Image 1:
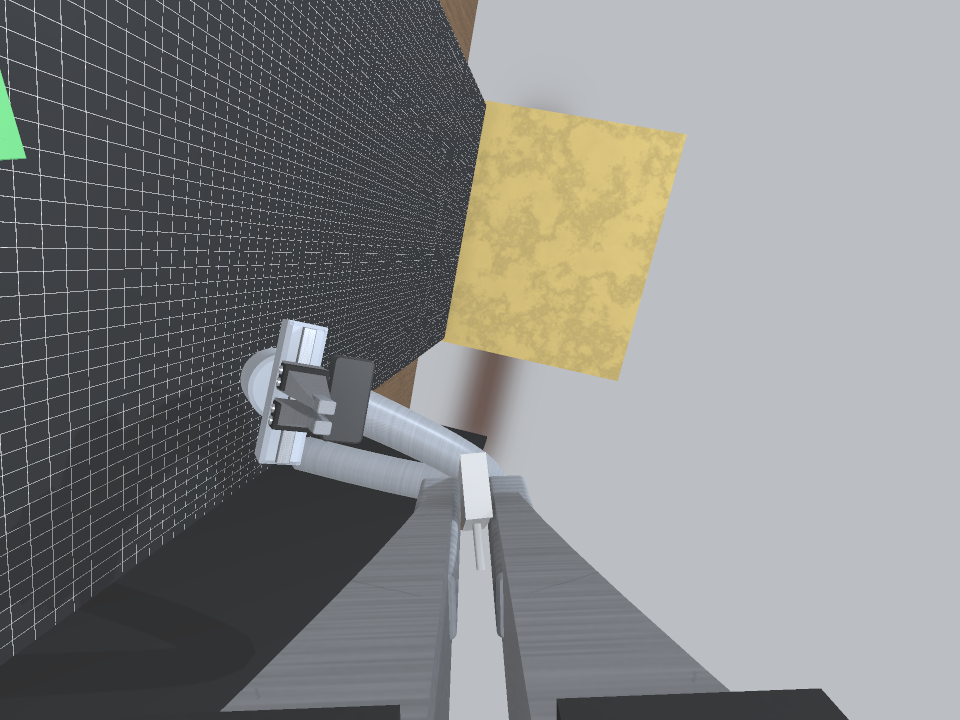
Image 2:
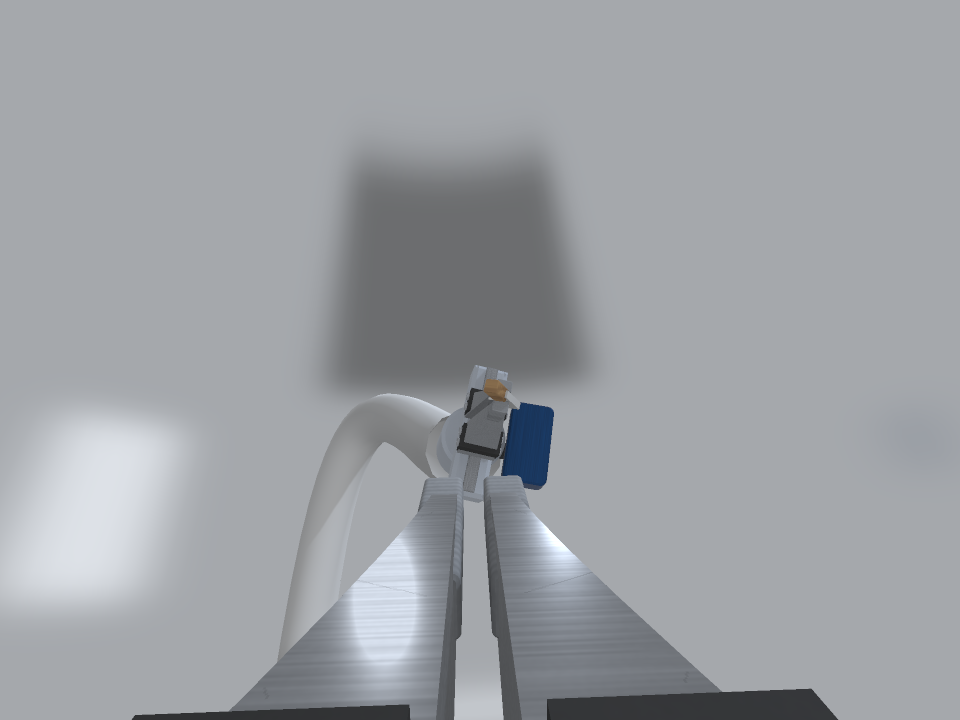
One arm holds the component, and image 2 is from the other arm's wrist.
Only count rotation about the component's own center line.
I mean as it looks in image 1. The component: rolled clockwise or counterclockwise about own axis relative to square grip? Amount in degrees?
counterclockwise, 4°
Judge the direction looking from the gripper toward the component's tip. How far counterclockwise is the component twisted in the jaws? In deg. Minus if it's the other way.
4
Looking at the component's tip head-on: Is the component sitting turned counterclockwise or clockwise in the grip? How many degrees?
clockwise, 4°
